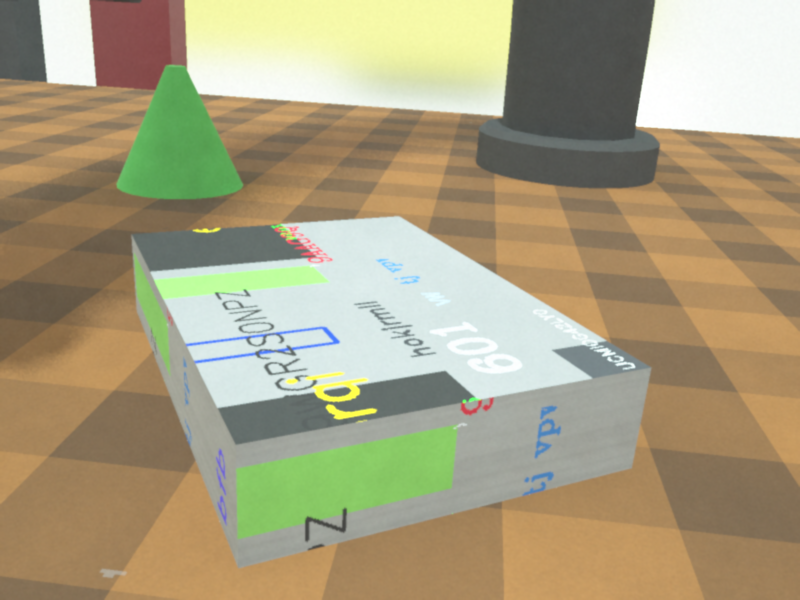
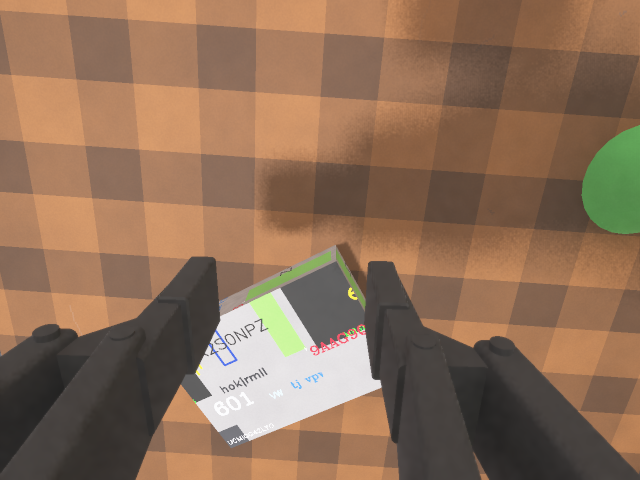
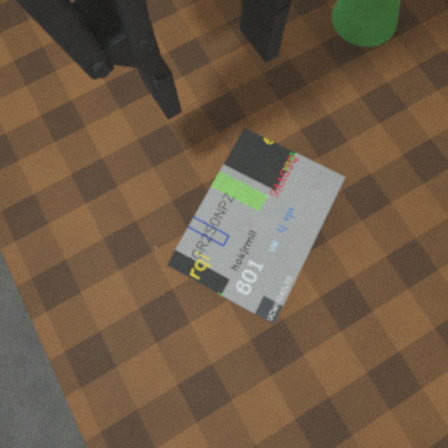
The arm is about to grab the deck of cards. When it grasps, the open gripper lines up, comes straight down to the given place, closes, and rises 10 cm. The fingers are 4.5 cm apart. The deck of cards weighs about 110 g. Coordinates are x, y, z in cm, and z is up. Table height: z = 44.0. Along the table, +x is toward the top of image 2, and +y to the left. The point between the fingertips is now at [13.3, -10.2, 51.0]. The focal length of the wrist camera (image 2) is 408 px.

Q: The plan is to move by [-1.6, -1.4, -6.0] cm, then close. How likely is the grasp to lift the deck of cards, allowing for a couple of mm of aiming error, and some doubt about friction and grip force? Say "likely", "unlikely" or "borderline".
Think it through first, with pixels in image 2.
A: Open fingertips: [284, 261] and [383, 264]
Their height above the table: 1.0 cm
Way in: a finger hits the deck of cards at [281, 291].
Answer: unlikely

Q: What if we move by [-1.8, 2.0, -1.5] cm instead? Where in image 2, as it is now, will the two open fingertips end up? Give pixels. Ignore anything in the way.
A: [178, 314] and [304, 317]

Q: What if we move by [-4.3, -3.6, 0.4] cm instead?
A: [333, 411] and [470, 416]

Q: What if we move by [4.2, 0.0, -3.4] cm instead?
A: [232, 136] and [362, 138]
